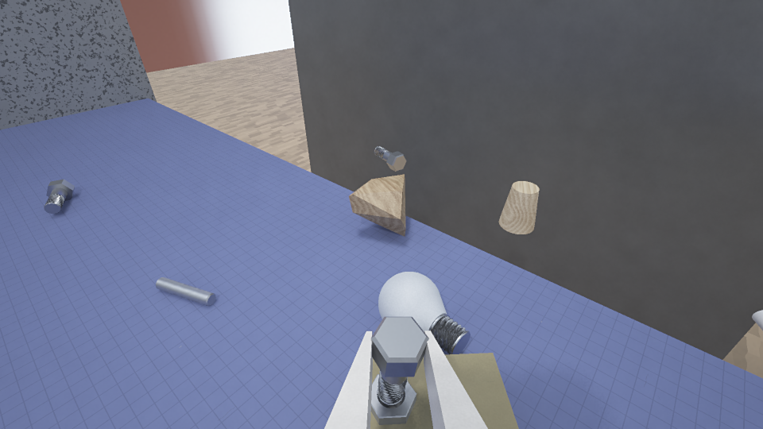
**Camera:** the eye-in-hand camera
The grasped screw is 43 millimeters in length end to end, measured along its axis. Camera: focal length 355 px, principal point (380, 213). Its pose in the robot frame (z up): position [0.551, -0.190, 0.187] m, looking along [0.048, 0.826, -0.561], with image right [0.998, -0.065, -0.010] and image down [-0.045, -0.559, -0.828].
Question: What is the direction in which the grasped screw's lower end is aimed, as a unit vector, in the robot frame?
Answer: [-0.07, 0.08, -0.99]
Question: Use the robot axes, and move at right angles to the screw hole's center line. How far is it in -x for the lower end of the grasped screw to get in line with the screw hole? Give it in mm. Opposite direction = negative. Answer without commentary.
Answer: -0.4
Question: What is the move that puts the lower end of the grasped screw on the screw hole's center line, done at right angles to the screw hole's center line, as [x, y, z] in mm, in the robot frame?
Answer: [0.4, 0.6, 0.0]
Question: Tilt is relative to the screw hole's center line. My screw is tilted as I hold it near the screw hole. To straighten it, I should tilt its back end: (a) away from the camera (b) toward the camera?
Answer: a
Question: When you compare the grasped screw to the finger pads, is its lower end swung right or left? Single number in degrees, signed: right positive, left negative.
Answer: -5
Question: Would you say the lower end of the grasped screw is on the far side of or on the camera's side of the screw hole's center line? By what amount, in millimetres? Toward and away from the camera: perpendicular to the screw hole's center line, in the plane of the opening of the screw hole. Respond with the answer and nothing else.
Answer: 0.7 mm to the camera's side
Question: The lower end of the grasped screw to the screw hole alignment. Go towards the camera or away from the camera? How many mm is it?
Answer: 0.7 mm away
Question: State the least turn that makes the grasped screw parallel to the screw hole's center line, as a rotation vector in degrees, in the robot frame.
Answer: [-5, -4, 0]
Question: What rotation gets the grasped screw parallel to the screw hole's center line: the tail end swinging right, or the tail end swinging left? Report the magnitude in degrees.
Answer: 5° left
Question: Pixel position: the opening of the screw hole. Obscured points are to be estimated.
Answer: (391, 394)
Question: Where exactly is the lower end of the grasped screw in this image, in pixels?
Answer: (390, 391)
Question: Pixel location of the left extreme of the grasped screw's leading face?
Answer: (377, 391)
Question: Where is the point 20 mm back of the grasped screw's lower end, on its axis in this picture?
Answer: (394, 368)
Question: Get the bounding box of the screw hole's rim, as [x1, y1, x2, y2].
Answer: [376, 380, 405, 408]
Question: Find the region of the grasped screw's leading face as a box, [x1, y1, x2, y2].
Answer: [377, 379, 403, 405]
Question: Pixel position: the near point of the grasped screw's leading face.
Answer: (390, 405)
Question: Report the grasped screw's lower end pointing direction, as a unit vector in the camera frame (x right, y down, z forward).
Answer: [-0.07, 0.78, 0.62]
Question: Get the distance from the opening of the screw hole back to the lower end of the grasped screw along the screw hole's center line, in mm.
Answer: 3.0
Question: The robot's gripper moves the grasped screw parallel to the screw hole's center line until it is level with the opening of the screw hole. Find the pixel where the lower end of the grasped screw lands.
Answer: (390, 395)
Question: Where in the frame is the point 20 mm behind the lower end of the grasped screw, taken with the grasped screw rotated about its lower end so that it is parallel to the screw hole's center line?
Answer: (390, 365)
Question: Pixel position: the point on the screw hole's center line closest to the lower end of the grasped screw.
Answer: (391, 390)
